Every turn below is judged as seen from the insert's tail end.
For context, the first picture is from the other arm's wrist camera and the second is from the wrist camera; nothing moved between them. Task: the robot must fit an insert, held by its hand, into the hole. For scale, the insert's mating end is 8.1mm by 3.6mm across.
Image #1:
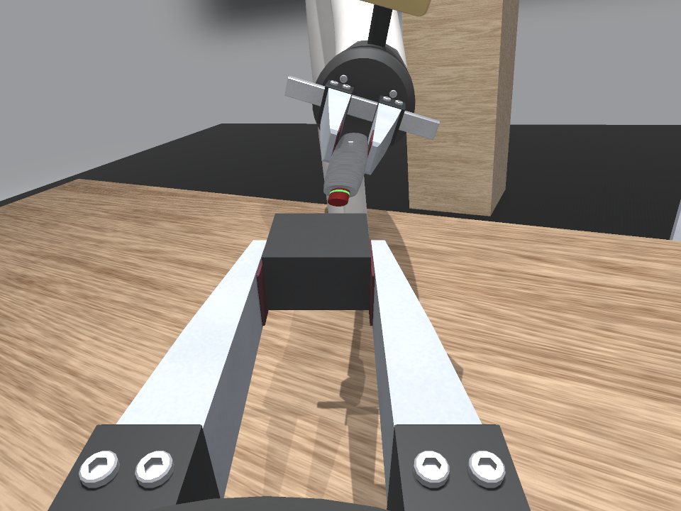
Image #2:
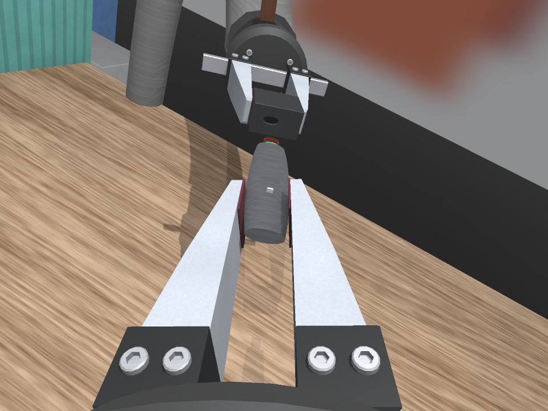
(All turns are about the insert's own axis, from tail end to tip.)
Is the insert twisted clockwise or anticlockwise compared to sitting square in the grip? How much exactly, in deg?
Clockwise, 15 degrees

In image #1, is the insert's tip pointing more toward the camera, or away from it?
Toward
